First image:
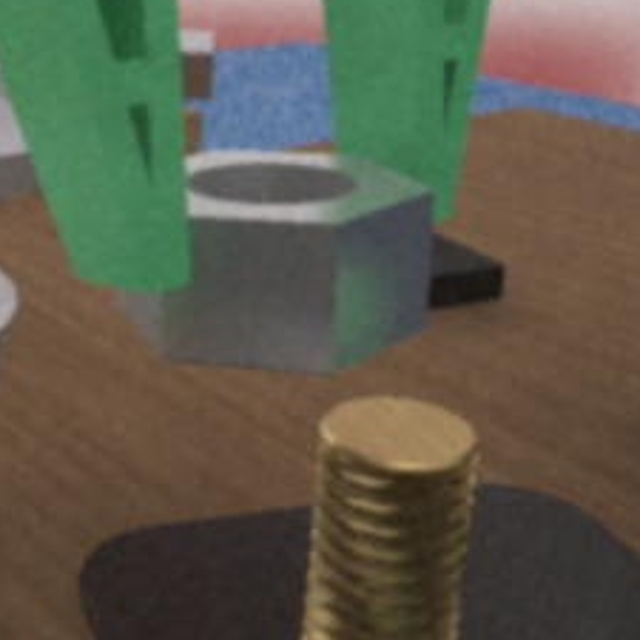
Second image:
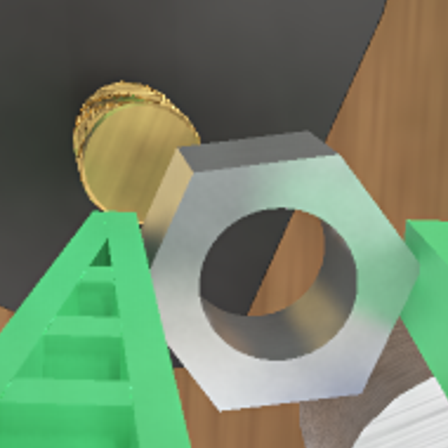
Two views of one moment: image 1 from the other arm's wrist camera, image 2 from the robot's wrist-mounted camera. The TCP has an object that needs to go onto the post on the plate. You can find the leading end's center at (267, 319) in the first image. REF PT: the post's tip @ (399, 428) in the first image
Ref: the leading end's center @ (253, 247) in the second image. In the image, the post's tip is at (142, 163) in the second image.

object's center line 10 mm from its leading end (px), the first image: (269, 219)
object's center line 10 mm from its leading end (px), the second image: (271, 274)
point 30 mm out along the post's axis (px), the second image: (169, 213)
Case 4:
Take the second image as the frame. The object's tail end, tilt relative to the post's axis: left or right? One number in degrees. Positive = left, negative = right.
-0.4
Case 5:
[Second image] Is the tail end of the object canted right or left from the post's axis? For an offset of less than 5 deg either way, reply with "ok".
ok
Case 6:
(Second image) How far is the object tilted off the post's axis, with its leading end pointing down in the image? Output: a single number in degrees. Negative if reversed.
-2.6
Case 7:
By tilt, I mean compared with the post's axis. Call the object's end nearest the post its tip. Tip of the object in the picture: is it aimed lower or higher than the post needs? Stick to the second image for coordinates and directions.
higher
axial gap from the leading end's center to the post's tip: 12 mm
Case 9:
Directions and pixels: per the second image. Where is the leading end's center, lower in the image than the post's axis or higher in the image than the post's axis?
lower
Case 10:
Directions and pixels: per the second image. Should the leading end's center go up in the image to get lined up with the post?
yes
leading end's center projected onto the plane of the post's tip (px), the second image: (235, 225)
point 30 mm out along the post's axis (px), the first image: (429, 135)
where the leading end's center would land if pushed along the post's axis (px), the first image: (260, 431)
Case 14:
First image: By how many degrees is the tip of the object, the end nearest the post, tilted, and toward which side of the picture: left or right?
2.2° to the right
